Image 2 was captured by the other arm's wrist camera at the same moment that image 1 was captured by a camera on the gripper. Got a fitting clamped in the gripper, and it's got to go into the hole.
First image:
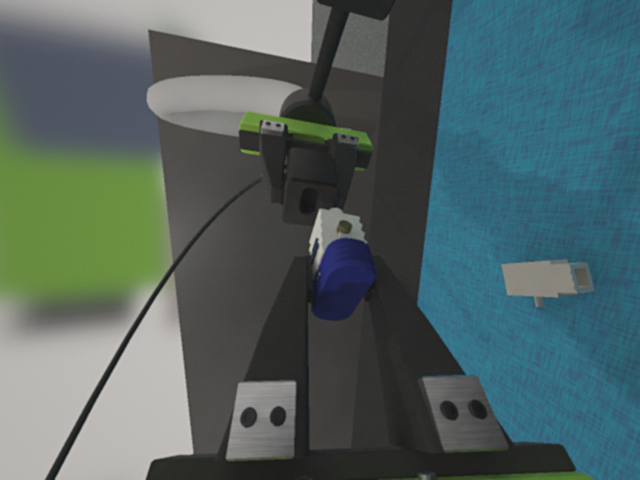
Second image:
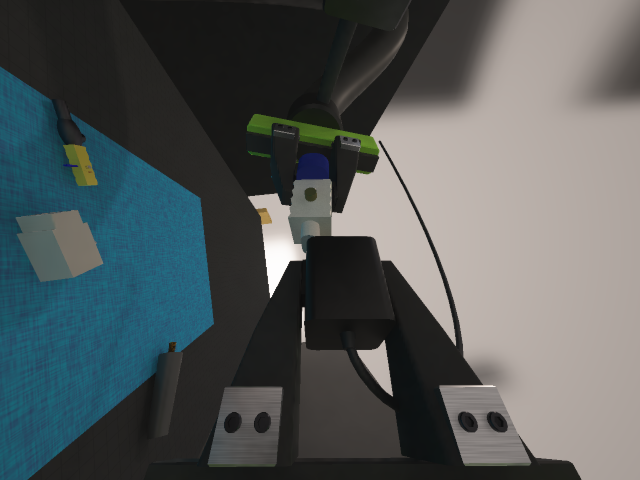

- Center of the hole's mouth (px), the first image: x=309, y=202
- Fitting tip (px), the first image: x=332, y=220
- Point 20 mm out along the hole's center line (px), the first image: x=310, y=221
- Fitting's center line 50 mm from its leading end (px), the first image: x=339, y=278
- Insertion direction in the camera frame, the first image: [-0.03, -0.74, 0.67]
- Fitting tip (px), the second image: x=310, y=245
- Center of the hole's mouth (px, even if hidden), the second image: x=339, y=253
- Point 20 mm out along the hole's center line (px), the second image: x=336, y=228
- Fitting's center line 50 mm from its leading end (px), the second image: x=314, y=189
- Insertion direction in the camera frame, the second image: [0.00, 0.75, -0.66]
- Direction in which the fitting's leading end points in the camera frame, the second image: [-0.05, 0.81, -0.58]
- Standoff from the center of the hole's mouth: 10.4 mm
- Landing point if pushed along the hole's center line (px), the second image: x=310, y=259
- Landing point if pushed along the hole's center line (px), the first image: x=331, y=210
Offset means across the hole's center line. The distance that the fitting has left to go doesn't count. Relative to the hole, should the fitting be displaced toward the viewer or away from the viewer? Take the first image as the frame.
Toward the viewer
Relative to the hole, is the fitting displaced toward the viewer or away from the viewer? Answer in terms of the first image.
Away from the viewer
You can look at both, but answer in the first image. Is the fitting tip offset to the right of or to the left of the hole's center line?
Right
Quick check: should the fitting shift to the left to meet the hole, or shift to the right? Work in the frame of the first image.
It should shift to the left.
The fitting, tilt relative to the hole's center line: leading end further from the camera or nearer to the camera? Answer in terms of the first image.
Further
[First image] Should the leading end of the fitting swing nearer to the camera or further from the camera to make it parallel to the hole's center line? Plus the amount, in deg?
Nearer, 6°
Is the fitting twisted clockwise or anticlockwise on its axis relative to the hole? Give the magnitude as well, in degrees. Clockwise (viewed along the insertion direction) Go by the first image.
Clockwise, 4°
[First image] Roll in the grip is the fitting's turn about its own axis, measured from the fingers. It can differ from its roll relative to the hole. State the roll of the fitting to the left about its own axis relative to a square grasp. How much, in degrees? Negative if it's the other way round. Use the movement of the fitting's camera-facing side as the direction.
-14
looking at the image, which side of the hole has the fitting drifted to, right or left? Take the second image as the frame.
left
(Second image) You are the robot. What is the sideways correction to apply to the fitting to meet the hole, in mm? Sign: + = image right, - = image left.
+16.6 mm
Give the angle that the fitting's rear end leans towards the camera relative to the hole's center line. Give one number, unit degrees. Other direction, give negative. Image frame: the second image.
6
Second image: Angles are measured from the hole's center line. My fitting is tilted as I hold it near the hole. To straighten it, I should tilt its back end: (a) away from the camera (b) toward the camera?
a
